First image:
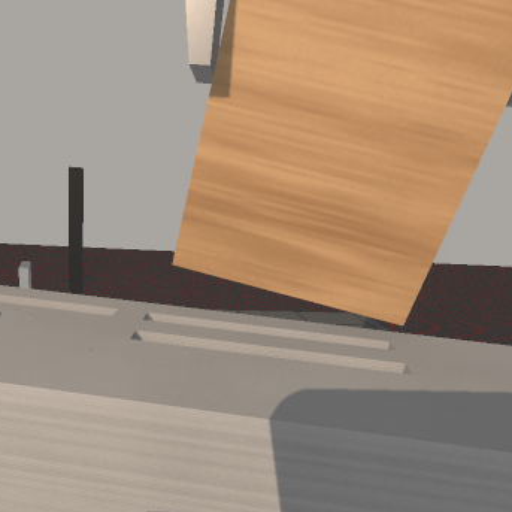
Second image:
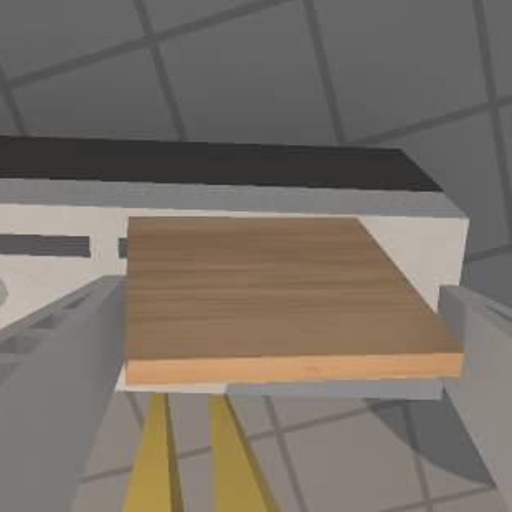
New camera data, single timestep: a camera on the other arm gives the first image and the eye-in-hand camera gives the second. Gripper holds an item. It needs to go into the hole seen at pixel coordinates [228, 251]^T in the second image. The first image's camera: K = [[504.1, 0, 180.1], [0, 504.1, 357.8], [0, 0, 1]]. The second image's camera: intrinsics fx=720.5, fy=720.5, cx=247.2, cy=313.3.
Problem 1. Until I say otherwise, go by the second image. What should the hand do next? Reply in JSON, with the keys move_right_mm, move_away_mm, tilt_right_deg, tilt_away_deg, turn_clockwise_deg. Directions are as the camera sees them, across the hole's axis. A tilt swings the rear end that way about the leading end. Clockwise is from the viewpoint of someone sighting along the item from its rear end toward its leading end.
{"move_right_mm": -3.6, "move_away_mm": 9.1, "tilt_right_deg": -8, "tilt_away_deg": -3, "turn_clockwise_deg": -1}
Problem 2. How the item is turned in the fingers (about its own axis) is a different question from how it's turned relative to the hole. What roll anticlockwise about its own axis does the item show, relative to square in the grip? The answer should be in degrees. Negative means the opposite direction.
-1
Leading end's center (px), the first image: (285, 292)
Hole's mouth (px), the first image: (266, 330)
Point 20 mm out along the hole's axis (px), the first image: (280, 243)
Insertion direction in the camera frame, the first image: [-0.08, 0.92, 0.39]
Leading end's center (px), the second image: (244, 226)
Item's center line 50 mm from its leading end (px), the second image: (281, 319)
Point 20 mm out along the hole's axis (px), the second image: (226, 278)
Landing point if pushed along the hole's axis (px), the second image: (244, 218)
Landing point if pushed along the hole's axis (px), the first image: (281, 320)
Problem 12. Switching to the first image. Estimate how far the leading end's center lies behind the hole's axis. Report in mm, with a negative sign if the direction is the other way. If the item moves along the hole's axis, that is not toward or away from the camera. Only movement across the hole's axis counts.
9.3
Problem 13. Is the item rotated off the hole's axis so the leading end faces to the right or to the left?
Left
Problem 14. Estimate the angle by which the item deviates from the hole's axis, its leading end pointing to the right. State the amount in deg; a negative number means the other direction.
-9
